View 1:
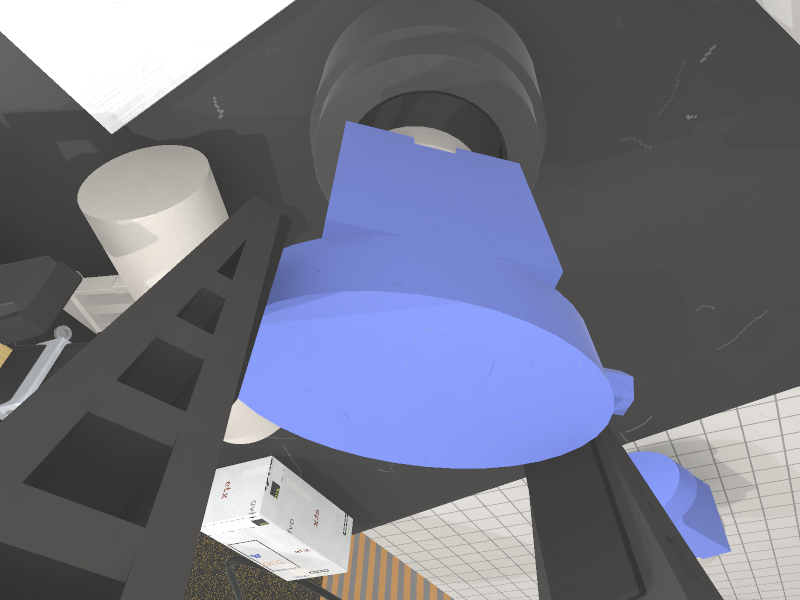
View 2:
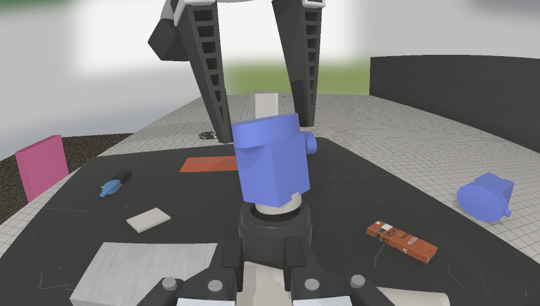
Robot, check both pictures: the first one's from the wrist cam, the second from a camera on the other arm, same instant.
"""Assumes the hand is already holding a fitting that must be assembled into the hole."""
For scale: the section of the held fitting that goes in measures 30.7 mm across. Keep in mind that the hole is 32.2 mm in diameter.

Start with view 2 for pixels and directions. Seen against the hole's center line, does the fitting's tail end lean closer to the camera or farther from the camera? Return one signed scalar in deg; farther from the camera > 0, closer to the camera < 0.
7

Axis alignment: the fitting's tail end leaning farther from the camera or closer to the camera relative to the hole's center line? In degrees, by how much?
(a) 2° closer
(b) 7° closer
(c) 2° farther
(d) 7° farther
d

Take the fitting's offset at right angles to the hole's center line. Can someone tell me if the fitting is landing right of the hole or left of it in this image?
It's landing right of it.

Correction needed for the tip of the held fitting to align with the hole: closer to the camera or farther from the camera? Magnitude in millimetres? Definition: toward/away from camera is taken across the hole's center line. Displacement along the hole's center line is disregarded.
Farther, 3.8 mm

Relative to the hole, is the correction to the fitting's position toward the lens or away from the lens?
Away from the lens

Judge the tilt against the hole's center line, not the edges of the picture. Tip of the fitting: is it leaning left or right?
Right.

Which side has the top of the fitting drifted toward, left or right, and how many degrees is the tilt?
Left, 8°
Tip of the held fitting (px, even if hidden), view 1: x=413, y=195
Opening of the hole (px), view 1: x=425, y=167
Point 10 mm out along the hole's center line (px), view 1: x=424, y=195
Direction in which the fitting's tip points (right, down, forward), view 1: [0.00, -0.59, 0.81]
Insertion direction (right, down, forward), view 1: [0.05, -0.72, 0.69]
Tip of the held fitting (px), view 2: x=278, y=205
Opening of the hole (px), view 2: x=275, y=208
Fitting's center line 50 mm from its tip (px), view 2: x=268, y=130
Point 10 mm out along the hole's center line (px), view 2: x=275, y=195
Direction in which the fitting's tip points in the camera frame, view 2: [0.14, 0.97, 0.18]
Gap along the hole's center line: 4.8 mm
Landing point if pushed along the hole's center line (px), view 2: x=278, y=211
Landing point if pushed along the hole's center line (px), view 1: x=414, y=181

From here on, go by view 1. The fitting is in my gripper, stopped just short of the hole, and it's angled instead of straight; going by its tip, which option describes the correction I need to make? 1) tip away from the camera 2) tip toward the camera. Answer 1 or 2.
2

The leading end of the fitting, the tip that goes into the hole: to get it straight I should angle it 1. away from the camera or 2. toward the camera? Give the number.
2
